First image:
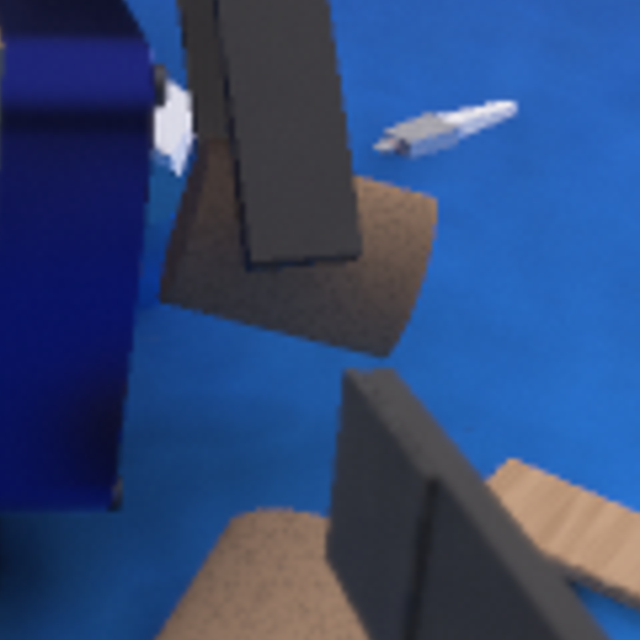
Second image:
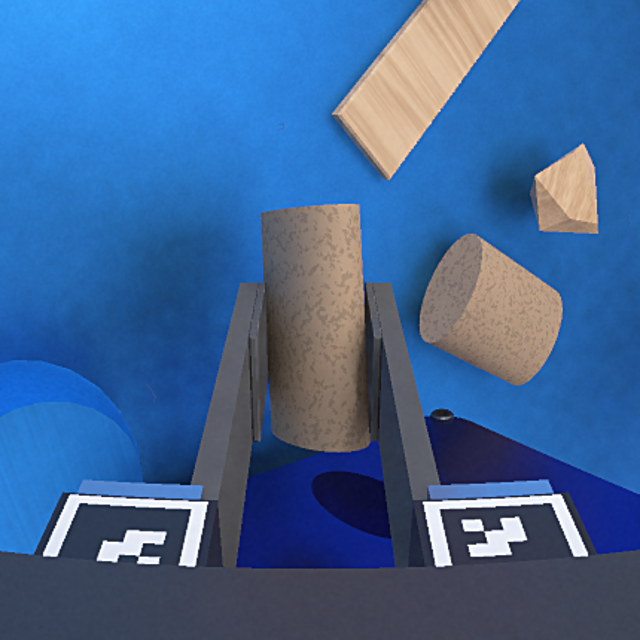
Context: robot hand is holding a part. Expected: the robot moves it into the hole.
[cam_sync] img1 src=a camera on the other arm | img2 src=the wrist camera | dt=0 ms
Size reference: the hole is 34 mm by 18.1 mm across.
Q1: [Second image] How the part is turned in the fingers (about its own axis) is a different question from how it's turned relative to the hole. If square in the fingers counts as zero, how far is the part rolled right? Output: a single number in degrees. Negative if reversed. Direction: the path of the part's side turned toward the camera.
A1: 24
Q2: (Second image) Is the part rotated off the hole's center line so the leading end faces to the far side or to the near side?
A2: Near side
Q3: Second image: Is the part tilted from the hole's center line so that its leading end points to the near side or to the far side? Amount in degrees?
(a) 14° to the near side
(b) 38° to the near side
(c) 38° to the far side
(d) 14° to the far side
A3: a
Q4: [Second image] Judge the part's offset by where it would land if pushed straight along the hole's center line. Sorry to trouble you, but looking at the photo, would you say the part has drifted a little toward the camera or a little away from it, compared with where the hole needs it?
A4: toward
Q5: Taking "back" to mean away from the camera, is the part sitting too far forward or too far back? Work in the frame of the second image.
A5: too far forward
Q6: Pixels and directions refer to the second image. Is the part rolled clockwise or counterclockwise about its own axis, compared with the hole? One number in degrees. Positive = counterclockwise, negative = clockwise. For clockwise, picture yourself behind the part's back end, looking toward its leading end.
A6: -12
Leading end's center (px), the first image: x=184, y=219
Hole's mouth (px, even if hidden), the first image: x=78, y=254
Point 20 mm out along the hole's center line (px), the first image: x=191, y=254
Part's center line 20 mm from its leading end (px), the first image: x=286, y=246
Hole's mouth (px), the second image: x=367, y=503
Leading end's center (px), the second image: x=318, y=434
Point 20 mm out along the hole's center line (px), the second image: x=369, y=422
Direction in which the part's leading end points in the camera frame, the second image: [0.05, 1.00, -0.05]
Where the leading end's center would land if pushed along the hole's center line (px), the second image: x=319, y=523
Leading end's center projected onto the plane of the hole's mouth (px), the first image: x=67, y=219
